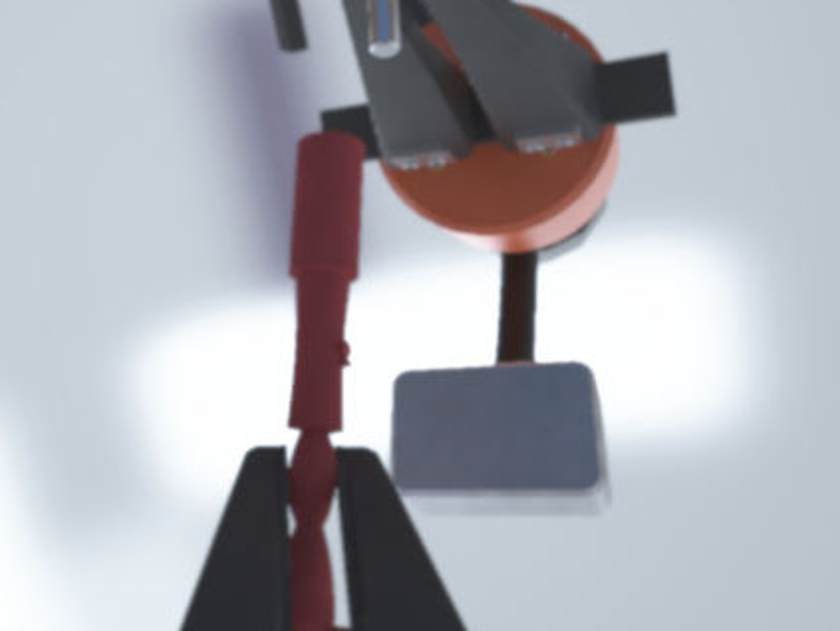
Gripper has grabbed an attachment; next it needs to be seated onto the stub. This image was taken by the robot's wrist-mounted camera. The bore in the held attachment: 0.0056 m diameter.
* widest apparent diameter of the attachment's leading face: 67 px
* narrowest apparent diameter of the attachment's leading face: 27 px
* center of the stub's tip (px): (385, 51)
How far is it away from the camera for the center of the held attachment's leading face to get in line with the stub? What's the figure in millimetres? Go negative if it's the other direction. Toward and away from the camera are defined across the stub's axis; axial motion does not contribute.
-2.2
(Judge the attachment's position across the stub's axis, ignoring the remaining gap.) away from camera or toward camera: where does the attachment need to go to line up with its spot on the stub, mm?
toward camera, 2.2 mm
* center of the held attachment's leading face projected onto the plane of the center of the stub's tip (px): (329, 60)
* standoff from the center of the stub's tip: 16.3 mm
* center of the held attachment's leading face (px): (330, 144)
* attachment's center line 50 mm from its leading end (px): (314, 442)
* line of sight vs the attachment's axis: 66°
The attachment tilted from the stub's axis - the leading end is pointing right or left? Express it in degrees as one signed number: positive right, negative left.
4
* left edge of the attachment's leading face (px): (297, 143)
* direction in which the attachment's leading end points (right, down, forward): [0.08, -0.94, 0.32]
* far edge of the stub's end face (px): (385, 57)
